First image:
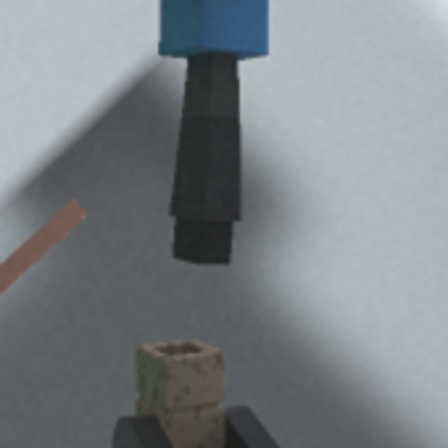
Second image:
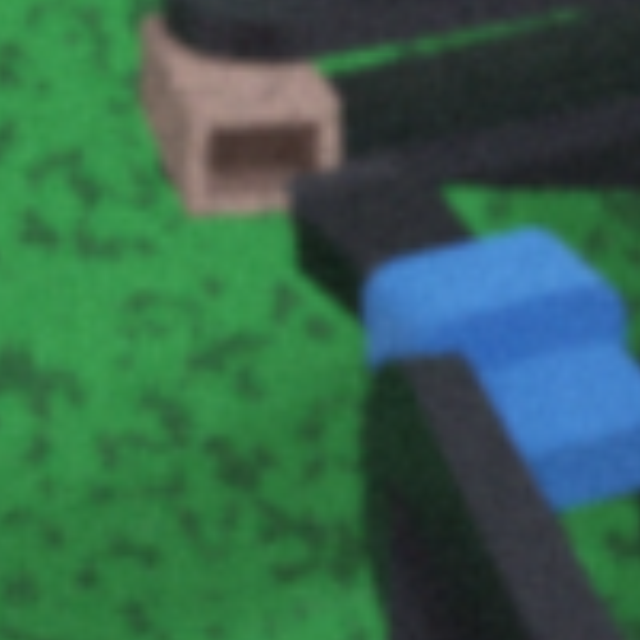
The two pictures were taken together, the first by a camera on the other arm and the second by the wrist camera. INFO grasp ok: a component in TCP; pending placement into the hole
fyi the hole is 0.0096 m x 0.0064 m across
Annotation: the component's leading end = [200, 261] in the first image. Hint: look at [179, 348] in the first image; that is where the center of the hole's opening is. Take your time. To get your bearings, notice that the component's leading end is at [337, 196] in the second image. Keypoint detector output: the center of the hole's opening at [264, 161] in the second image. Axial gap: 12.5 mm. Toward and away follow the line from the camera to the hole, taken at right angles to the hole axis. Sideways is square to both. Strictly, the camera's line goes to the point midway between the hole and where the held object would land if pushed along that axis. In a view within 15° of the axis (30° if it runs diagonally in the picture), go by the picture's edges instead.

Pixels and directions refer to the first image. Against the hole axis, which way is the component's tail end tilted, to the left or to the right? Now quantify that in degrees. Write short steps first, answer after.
Tip at [200, 261]
30 mm back along its center line: [212, 48]
If it were straight, that would be at [187, 49]
The difference has a component of 24.9 px to the right
At about 6.86 px/mm, that's 24.9 / 6.86 = 3.6 mm
Its tail end leans asin(3.6 / 30) = 7° that way, so its tip points to the left
Final answer: 7° right
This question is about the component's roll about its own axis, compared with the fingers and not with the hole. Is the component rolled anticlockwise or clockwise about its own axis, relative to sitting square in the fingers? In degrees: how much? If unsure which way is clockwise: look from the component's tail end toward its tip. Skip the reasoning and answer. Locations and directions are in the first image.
7° anticlockwise
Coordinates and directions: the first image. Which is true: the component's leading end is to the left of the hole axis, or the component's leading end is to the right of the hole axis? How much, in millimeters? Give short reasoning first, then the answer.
Tip at [200, 261], hole at [179, 348]
Gap along the axis ≈ 12.5 mm
Pushed straight in, it lands at [202, 349]
Its miss has a component of 22.8 px to the right
Scale that way ≈ 6.86 px/mm
Offset = 22.8 / 6.86 = 3.3 mm
Final answer: 3.3 mm right
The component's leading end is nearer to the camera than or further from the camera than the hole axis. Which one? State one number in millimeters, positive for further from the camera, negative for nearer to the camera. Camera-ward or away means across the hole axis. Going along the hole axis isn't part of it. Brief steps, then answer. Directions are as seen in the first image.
The first image: tip at [200, 261], hole at [179, 348]
The second image: tip at [337, 196], hole at [264, 161]
Let g be the gap along the axis, d the offset away from the first image's camera, and s the offset to the right in the first image
s ≈ 3.3 mm
In the first image it looks 12.0 mm out along the axis: 0.99 g + 0.17 d = 12.0
In the second image it looks 5.2 mm out along the axis: 0.47 g - 0.65 d - 0.59 s = 5.2
Solving: g = 12.5 mm, d = -2.0 mm
Final answer: -2.0
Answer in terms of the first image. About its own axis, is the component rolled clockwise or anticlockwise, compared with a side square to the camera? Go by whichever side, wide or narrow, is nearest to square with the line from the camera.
Anticlockwise
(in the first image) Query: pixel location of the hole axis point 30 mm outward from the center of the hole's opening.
[171, 140]
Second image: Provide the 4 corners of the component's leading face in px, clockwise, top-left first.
[285, 177], [382, 156], [387, 214], [291, 235]
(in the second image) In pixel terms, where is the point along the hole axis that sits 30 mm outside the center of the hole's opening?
[354, 331]
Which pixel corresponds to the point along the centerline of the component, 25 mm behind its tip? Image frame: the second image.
[446, 310]
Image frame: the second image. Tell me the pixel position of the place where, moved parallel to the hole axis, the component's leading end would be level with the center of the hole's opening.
[300, 133]
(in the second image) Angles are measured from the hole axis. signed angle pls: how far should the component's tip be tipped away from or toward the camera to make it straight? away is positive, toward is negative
-4°
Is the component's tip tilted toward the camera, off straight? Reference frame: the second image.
No.
